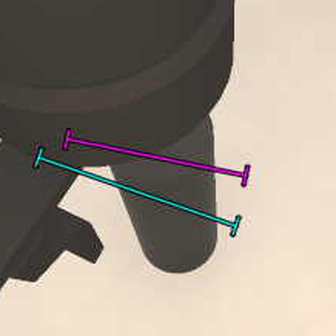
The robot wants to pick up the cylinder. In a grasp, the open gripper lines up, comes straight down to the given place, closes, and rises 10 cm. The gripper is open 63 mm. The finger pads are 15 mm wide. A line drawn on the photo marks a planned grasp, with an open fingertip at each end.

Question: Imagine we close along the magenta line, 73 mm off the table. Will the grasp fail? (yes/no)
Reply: no
